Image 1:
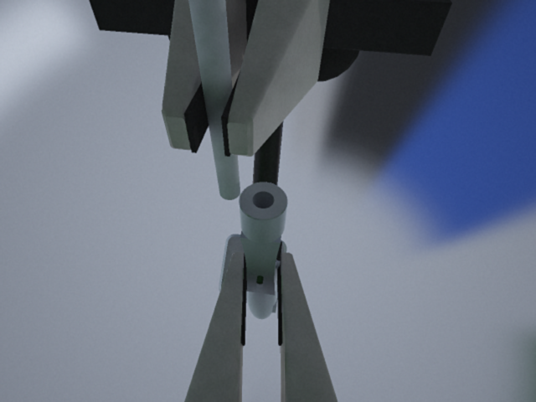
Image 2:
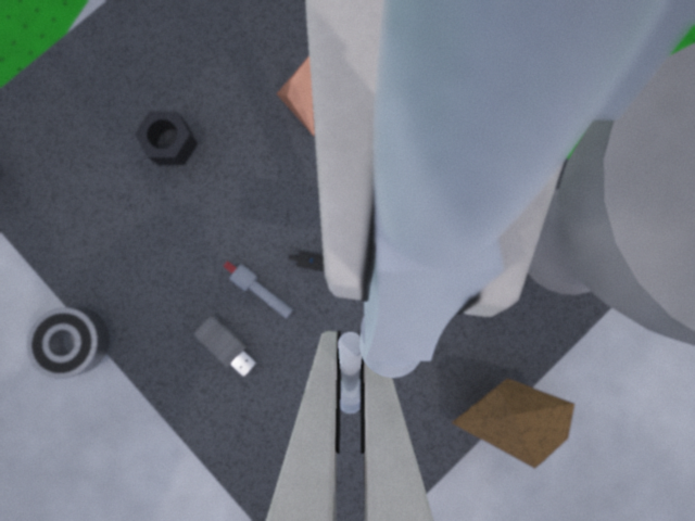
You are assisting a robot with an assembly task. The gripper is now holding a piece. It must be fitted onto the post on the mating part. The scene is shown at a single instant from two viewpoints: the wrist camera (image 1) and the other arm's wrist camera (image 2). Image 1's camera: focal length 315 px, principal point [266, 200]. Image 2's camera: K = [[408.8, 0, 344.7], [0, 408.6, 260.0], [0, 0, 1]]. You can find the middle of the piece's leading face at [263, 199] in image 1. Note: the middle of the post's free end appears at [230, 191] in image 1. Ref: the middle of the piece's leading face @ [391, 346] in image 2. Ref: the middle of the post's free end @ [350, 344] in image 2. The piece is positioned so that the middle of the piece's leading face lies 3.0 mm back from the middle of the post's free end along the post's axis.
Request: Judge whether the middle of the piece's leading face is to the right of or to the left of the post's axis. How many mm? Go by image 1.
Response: 8 mm right

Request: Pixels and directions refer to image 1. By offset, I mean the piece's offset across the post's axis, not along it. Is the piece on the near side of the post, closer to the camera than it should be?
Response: Yes

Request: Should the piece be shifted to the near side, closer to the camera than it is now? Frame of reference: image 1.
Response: No

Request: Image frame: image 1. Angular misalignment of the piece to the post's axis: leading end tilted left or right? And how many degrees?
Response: 0.2° right

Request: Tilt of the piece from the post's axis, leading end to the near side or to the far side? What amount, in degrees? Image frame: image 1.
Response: 0.4° to the near side
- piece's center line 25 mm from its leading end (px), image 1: [262, 247]
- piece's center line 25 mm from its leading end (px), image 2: [405, 305]
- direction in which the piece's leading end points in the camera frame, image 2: [0.02, 0.43, 0.90]
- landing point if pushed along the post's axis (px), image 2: [389, 349]
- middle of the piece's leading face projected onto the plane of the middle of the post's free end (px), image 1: [263, 192]

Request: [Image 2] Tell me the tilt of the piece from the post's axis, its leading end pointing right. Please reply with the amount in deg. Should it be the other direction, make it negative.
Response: 0.2
